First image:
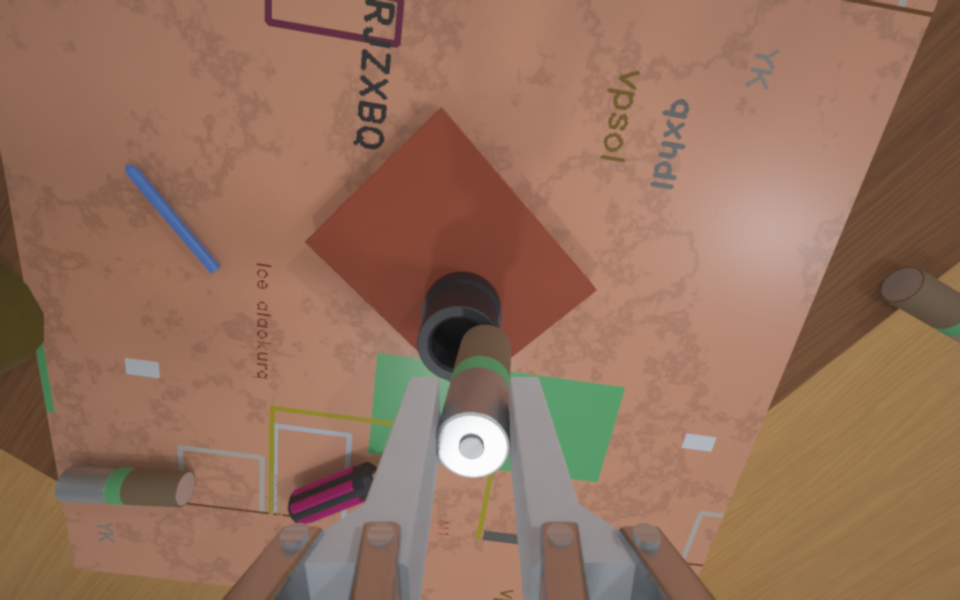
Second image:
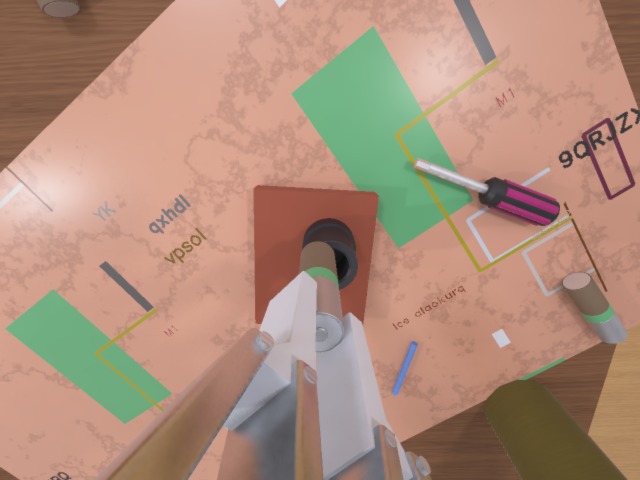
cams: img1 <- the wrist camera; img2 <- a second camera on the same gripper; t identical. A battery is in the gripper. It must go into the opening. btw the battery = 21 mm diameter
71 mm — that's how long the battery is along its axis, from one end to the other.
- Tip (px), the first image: [485, 348]
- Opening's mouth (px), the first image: [458, 345]
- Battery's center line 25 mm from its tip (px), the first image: [482, 374]
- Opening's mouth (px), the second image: [330, 267]
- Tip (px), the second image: [317, 256]
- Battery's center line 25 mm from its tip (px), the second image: [318, 277]
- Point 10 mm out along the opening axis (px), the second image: [330, 273]
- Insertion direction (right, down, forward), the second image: [0.00, -0.33, 0.94]
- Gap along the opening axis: 2.2 mm
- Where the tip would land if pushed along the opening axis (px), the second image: [317, 255]
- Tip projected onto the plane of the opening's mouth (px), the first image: [485, 345]
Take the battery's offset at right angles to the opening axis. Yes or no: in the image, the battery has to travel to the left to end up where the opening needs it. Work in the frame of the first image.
Yes
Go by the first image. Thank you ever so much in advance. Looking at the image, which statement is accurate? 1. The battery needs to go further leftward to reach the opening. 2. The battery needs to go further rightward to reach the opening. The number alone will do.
1
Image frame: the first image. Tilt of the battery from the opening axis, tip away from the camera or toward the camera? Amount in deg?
2° away
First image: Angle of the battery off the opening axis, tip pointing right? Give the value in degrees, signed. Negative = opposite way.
4
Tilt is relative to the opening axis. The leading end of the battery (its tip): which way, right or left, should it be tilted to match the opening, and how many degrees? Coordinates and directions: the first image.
Left, 4°
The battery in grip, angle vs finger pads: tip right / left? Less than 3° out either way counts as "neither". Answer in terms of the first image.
Right
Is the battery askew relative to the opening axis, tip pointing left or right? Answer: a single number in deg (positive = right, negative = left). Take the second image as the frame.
-1
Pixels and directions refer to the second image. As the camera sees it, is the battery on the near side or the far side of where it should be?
the near side
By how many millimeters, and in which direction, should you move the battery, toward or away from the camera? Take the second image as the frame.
8.4 mm away from the camera
